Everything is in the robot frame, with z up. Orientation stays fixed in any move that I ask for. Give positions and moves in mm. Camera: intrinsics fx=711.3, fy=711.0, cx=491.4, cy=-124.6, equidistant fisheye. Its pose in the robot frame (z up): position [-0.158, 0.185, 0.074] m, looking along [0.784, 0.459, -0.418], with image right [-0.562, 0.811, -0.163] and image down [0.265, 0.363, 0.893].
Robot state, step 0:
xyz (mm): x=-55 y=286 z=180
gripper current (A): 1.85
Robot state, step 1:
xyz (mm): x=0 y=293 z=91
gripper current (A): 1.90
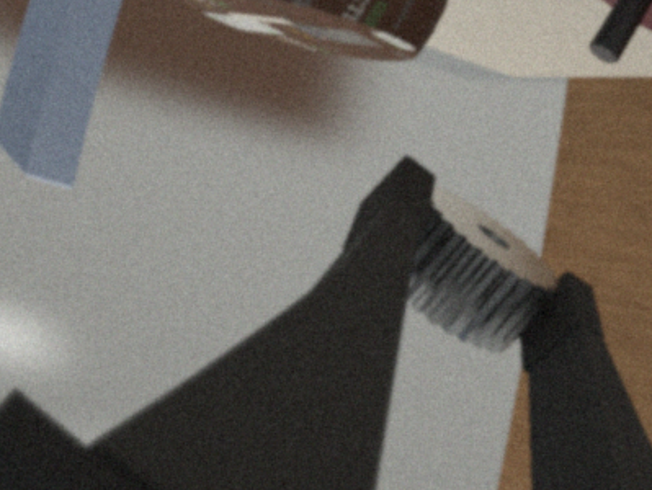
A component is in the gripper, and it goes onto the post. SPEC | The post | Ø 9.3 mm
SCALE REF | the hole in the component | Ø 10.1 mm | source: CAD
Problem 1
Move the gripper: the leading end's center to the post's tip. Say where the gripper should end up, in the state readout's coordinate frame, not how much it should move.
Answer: x=-11 y=311 z=39
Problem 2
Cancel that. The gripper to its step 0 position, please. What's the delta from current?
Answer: x=-55 y=-7 z=89
